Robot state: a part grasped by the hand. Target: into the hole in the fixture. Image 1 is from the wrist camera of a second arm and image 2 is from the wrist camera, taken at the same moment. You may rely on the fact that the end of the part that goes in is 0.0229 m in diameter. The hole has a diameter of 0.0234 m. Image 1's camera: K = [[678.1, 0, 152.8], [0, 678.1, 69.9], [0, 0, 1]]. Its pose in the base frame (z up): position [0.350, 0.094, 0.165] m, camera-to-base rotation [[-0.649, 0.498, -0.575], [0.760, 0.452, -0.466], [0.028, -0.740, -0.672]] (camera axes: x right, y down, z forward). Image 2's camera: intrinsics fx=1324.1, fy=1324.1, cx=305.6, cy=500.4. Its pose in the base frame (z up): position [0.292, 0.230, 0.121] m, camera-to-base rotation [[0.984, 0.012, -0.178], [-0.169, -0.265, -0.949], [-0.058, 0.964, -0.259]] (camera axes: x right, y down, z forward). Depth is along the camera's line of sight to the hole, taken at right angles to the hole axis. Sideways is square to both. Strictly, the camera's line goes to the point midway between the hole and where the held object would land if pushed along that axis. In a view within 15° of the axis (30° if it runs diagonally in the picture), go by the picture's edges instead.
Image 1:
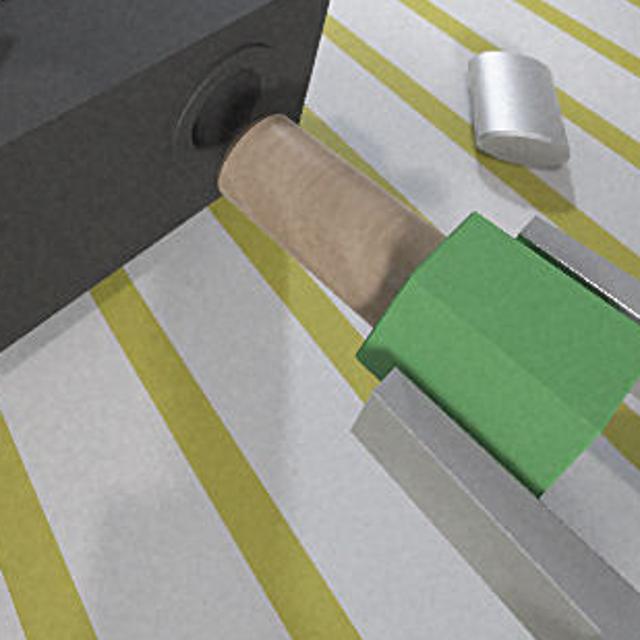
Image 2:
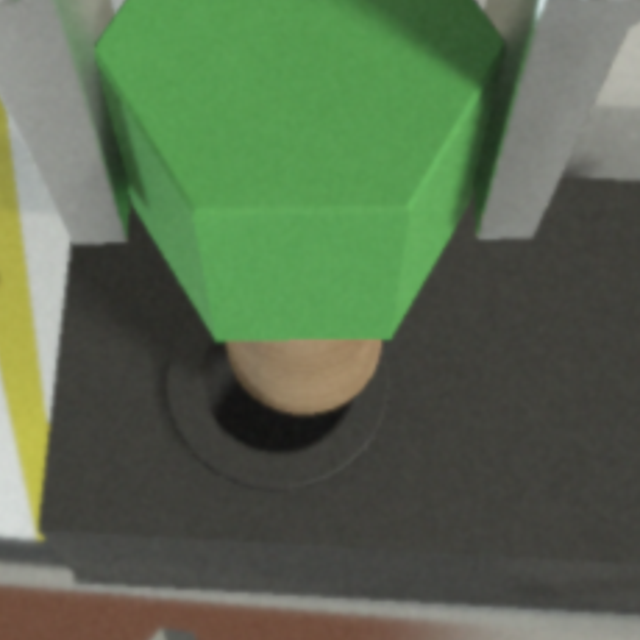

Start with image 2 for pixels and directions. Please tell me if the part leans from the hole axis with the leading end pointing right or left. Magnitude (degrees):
0°
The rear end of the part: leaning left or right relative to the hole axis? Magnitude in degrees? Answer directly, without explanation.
0°
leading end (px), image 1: (248, 150)
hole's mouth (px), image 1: (229, 110)
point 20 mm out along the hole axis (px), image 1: (292, 161)
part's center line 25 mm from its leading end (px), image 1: (334, 221)
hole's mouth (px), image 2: (277, 380)
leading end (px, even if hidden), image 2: (303, 345)
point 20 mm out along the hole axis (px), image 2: (274, 331)
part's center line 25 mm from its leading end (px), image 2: (302, 276)
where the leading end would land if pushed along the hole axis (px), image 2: (304, 370)
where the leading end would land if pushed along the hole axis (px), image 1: (216, 124)
